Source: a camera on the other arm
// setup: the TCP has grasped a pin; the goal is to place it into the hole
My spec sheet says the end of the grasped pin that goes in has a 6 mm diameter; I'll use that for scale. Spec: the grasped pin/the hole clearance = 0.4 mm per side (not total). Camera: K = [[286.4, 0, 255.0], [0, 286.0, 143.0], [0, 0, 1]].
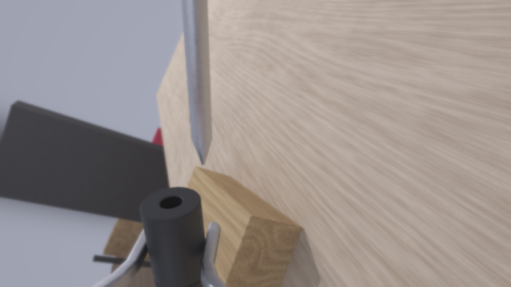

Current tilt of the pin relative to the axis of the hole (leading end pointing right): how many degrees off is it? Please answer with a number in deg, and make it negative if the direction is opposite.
-1.5
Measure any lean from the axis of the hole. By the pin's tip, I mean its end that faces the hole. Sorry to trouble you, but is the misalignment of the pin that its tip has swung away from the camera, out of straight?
Yes
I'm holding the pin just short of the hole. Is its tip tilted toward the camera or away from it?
Away from the camera.
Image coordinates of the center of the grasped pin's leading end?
[203, 164]
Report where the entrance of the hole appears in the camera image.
[171, 201]
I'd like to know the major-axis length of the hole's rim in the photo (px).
23
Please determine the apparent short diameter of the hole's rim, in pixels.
12
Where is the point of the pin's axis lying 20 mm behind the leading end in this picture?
[199, 101]
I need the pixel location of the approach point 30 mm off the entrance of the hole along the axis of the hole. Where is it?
[156, 106]
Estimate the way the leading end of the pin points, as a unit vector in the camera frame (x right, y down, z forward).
[-0.04, 0.88, 0.48]
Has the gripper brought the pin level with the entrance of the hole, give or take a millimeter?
no
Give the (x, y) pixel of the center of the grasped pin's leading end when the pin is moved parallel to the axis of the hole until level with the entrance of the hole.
[206, 196]
